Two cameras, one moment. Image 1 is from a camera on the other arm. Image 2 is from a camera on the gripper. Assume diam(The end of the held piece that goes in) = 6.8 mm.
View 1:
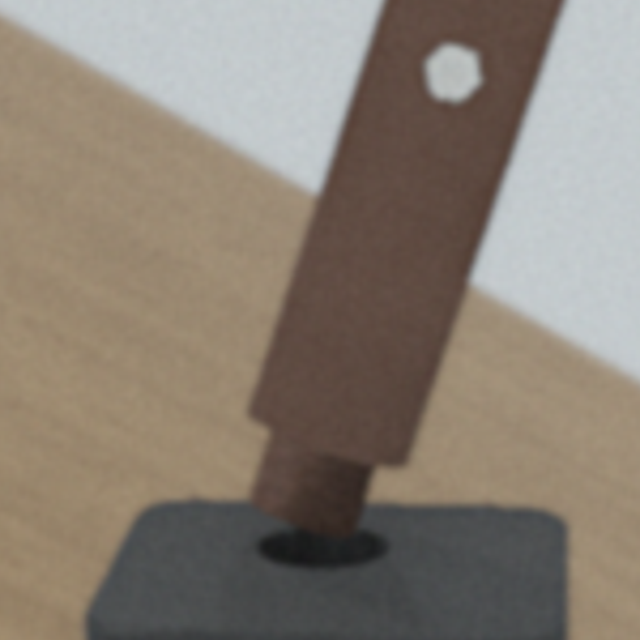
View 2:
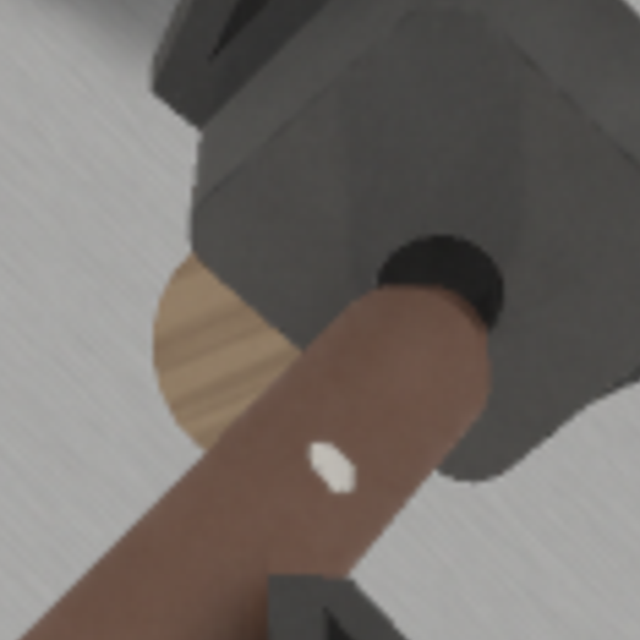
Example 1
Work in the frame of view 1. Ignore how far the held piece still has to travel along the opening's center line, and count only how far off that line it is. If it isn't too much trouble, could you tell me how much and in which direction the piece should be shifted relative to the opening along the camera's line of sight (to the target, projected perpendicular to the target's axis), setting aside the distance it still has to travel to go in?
1.9 mm toward the camera
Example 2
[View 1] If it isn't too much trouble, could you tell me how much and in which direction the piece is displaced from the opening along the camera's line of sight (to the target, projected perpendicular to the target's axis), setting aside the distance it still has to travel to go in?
1.9 mm away from the camera
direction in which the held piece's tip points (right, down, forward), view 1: [-0.32, 0.93, 0.18]
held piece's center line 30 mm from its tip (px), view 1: (463, 31)
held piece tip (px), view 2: (435, 337)
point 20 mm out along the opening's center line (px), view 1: (319, 212)
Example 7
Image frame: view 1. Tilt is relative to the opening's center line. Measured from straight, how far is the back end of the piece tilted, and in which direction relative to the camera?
8°, away from the camera
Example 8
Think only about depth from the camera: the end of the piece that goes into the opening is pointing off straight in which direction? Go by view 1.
Toward the camera
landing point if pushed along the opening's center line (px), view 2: (435, 327)
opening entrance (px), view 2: (439, 294)
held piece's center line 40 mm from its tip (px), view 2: (180, 620)
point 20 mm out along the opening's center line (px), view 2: (443, 464)
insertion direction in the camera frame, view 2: [0.04, -0.49, 0.87]
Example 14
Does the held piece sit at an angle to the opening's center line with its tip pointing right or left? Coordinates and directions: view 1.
left
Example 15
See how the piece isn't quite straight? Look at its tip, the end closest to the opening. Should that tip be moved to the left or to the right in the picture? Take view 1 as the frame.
Right
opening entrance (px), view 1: (322, 546)
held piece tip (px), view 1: (300, 516)
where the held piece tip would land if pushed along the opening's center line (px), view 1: (301, 536)
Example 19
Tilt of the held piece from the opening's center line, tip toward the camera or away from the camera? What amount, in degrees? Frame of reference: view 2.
away, 7°
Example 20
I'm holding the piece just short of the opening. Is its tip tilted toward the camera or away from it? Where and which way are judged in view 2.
Away from the camera.
